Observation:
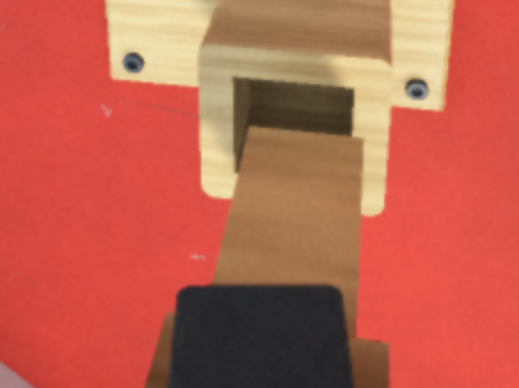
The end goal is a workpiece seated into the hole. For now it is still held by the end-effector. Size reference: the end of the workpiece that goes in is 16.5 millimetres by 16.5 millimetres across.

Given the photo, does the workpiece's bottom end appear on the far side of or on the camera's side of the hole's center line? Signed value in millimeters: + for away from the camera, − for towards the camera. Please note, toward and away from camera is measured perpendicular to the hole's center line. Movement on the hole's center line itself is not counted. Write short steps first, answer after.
Tip at [305, 177], hole at [292, 132]
Gap along the axis ≈ 3.9 mm
Pushed straight in, it lands at [307, 159]
Its miss has a component of 23.7 px away from the camera
Scale that way ≈ 5.33 px/mm
Offset = 23.7 / 5.33 = 4.4 mm
Answer: +4.4
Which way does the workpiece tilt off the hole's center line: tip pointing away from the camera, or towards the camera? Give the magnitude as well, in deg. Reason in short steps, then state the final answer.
If it were straight, the workpiece would be seen about 43° from end-on
It's seen about 43° from end-on
Its tail end leans 43 - 43 = 0°
Answer: 0°
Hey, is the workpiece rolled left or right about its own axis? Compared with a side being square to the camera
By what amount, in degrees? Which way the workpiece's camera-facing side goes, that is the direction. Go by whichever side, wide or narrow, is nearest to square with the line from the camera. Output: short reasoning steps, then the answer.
Across its tip, its midline runs from [250, 171] to [362, 184]
Square to the camera, that would run from [250, 167] to [361, 188]
So it's rolled about 5° left
Answer: 5° left
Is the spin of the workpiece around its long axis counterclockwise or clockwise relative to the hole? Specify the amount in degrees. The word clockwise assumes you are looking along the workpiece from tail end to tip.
1° counterclockwise
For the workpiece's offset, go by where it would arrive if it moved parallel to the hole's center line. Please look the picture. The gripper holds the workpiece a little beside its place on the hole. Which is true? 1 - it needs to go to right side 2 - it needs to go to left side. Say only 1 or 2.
2
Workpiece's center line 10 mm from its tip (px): [298, 231]
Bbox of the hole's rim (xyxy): [232, 76, 354, 186]
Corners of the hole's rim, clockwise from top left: [232, 76], [354, 88], [350, 186], [234, 173]
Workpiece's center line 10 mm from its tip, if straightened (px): [298, 231]
